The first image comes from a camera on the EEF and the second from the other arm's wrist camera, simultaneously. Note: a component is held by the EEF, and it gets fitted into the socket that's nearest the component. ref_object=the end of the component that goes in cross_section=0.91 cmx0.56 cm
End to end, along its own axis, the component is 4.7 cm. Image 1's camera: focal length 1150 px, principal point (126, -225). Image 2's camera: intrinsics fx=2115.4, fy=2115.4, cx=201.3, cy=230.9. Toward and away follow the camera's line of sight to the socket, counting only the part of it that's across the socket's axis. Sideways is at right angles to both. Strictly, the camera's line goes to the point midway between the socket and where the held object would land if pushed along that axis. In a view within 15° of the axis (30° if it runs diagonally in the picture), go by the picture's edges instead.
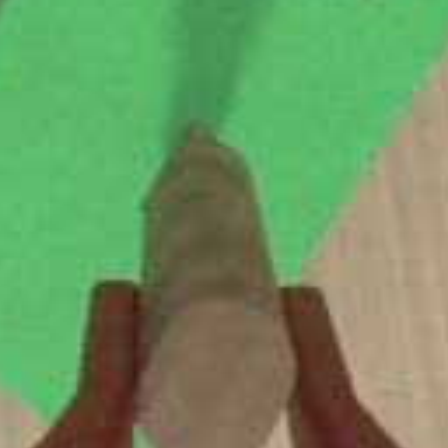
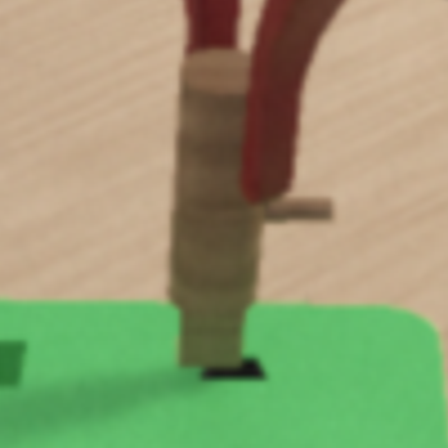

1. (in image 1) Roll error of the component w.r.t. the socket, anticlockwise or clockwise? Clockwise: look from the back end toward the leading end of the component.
Anticlockwise
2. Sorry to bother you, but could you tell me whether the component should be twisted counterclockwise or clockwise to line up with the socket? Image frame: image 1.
Clockwise
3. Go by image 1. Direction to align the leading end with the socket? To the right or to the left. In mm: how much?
2.2 mm left
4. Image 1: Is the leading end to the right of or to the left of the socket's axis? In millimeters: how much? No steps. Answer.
2.2 mm right
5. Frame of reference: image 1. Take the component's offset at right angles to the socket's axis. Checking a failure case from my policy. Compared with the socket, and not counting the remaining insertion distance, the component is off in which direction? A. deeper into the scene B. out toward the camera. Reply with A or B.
B
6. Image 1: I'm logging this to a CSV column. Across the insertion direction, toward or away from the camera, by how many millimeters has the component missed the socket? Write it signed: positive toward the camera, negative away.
3.2
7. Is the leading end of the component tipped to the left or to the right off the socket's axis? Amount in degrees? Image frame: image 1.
6° right
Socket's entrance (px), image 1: (183, 187)
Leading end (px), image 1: (195, 163)
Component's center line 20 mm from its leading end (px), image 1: (201, 234)
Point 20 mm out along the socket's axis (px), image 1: (212, 260)
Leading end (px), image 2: (207, 354)
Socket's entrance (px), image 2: (233, 367)
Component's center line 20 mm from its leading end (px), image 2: (216, 241)
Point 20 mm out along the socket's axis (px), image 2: (233, 248)
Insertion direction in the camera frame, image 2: [0.01, 0.84, 0.54]
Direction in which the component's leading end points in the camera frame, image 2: [-0.05, 0.78, 0.62]
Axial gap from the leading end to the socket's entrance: 3.3 mm
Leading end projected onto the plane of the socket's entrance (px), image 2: (207, 373)
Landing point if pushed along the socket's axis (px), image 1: (190, 153)
